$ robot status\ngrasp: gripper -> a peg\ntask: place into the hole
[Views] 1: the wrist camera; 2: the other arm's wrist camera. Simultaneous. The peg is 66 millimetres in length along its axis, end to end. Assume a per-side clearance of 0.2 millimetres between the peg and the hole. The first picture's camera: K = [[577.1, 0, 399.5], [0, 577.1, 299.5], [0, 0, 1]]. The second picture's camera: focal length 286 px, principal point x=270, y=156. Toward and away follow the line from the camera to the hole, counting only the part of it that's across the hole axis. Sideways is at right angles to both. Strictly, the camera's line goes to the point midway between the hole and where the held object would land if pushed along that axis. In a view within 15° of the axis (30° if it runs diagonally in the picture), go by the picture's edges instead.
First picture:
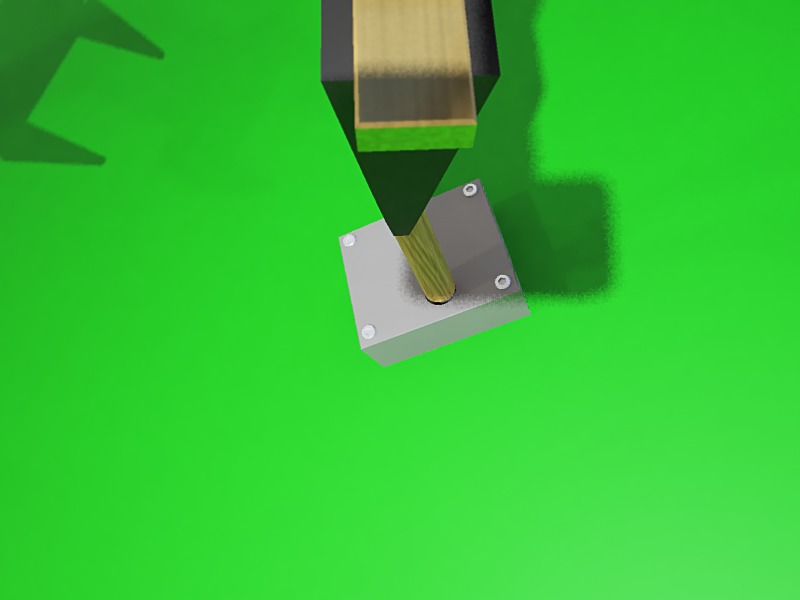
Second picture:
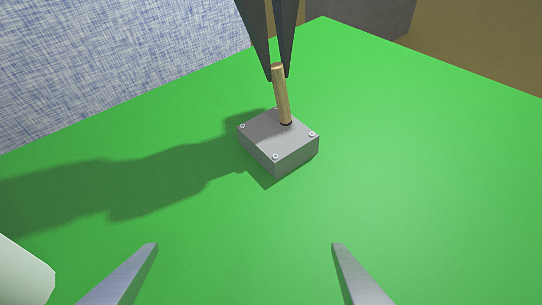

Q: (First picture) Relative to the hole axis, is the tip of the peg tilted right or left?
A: Left
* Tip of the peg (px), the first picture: x=439, y=287
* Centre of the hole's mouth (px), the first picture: x=440, y=289
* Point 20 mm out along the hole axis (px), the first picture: x=424, y=269
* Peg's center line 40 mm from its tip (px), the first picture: x=413, y=231
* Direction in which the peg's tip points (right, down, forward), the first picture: [0.29, 0.48, 0.83]
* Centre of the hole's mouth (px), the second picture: x=285, y=122
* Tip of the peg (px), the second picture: x=285, y=119
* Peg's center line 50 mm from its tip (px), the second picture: x=278, y=80
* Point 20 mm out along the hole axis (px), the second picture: x=285, y=107
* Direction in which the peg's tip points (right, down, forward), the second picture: [0.18, 0.68, 0.71]
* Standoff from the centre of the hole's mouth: 2.5 mm
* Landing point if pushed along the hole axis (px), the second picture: x=285, y=121
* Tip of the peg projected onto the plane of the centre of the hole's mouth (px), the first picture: x=441, y=290
